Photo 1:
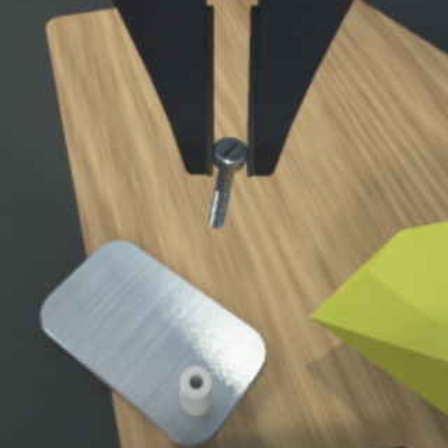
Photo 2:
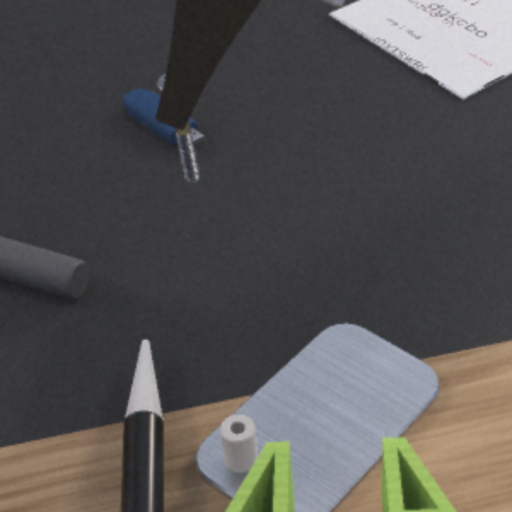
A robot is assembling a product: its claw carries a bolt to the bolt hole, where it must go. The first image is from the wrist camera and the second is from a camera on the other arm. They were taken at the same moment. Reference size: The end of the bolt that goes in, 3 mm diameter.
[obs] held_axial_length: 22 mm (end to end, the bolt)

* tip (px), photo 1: x=216, y=222
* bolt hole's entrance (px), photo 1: x=196, y=381
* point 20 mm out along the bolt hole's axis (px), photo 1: x=196, y=354
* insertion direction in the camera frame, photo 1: [-0.03, 0.69, 0.72]
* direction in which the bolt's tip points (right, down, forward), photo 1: [-0.12, 0.66, 0.74]
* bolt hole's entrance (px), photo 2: x=237, y=427
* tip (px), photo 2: x=192, y=177
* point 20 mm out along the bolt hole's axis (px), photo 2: x=231, y=380
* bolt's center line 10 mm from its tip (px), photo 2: x=184, y=137
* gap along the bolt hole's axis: 86.3 mm
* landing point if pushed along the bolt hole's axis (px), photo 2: x=228, y=438
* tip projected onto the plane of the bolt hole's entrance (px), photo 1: x=208, y=389
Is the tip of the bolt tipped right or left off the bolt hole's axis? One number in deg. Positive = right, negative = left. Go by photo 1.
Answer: -5
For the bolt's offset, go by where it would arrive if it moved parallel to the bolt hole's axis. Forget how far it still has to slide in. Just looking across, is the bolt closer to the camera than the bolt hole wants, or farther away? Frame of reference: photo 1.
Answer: closer
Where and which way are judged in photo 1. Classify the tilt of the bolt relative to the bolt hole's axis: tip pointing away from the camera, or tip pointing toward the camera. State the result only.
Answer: away
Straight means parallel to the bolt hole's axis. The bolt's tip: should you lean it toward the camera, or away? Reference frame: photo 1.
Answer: toward
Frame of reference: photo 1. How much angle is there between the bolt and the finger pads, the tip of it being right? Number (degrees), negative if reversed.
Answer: -7
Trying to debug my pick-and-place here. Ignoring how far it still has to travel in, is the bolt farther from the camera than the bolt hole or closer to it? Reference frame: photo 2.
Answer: Closer
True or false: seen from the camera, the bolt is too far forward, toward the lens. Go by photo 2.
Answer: True
